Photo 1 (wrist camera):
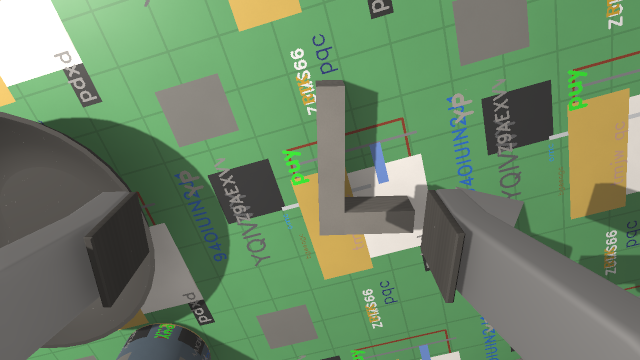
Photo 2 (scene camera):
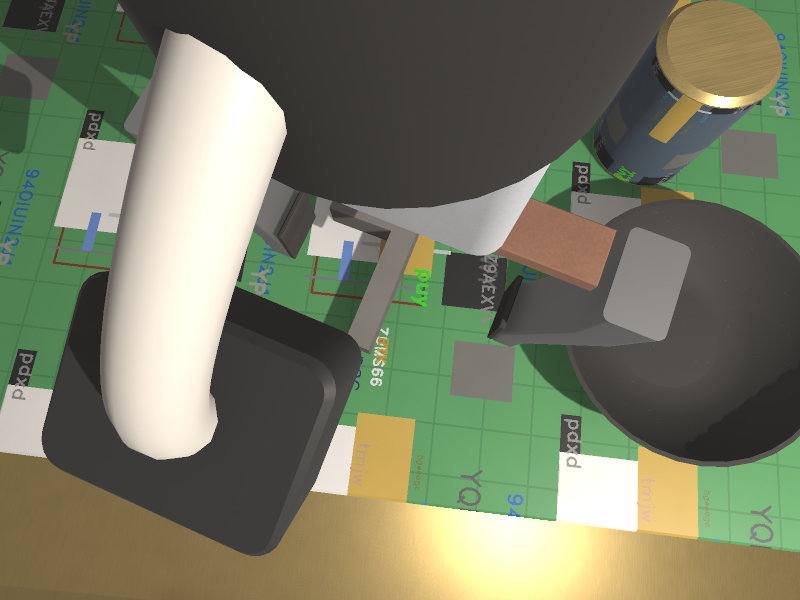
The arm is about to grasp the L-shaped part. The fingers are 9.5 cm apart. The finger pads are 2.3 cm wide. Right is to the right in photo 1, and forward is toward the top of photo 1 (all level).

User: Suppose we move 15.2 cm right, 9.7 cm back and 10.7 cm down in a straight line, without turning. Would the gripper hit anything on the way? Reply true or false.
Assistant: false
